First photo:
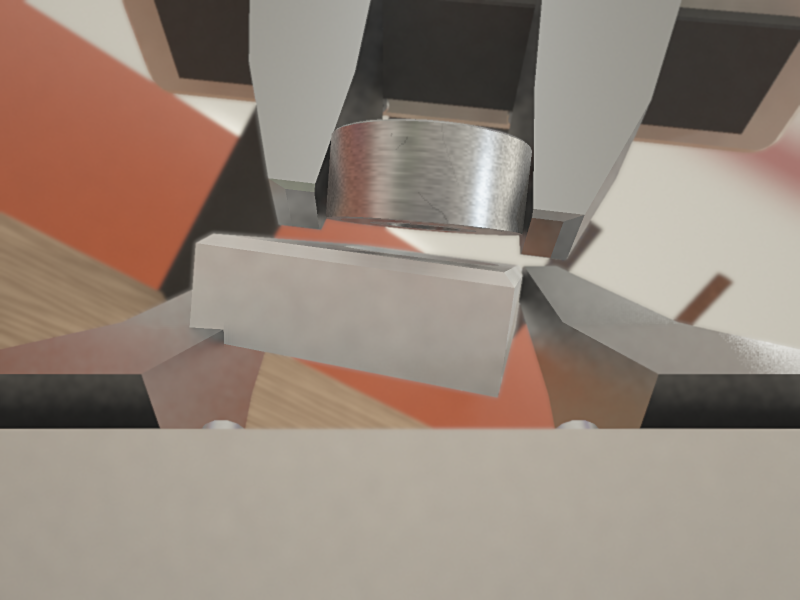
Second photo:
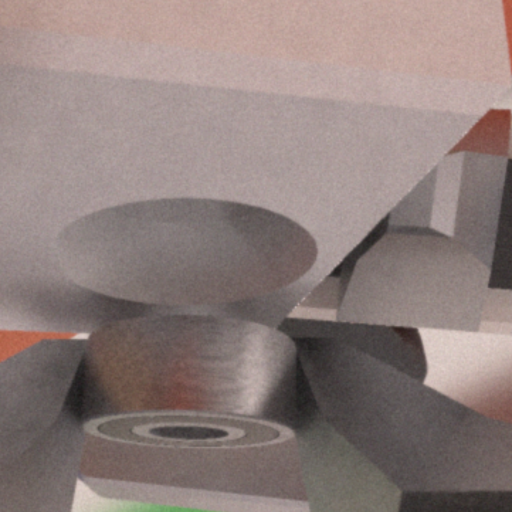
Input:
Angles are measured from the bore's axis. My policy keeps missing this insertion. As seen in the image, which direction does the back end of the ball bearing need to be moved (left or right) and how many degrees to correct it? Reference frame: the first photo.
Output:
Right, 2.1 degrees
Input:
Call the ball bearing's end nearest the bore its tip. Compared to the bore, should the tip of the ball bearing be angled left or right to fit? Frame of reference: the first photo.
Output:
Left.
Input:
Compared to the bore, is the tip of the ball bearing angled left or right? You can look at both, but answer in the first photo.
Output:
Right.
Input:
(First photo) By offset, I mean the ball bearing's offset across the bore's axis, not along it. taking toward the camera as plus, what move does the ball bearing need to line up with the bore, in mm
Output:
-20.8 mm
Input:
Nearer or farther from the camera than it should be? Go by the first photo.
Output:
nearer
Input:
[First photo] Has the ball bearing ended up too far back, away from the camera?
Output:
No
